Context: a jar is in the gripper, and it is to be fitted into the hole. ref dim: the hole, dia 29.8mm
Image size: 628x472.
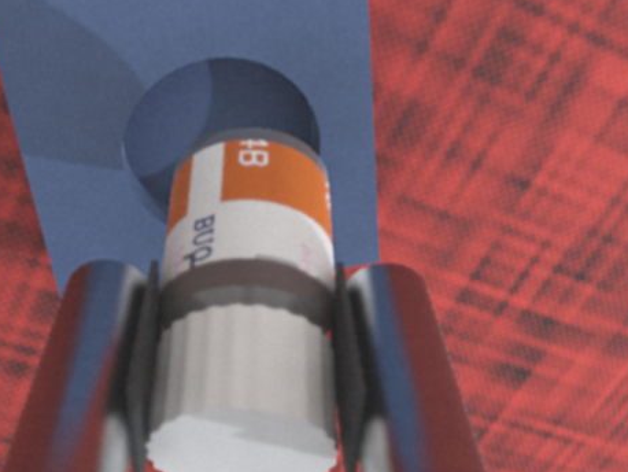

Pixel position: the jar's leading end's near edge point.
(235, 129)

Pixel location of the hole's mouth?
(222, 152)

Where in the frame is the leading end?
(251, 173)

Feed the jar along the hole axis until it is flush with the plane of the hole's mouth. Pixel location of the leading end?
(242, 144)

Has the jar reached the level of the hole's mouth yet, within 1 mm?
No

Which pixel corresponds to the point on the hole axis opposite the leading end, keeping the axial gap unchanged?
(229, 182)

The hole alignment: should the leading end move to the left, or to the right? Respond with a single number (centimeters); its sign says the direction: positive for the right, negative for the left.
-0.3

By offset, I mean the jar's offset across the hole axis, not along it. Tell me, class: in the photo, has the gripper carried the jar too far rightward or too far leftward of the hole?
It has carried it too far rightward.

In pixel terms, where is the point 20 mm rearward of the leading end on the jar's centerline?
(247, 291)

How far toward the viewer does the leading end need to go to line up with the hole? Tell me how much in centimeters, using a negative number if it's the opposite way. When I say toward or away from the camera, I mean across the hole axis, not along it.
0.0

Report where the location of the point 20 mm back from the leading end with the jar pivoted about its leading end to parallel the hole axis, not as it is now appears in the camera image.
(273, 249)

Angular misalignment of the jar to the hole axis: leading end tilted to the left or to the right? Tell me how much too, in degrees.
13° right

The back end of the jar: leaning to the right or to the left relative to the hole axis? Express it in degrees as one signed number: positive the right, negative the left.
-13

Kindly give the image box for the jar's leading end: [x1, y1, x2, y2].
[189, 128, 312, 214]

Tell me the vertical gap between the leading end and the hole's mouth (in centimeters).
1.0

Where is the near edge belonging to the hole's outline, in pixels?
(197, 61)

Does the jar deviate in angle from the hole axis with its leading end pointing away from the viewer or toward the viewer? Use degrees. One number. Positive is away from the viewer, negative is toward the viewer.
-17
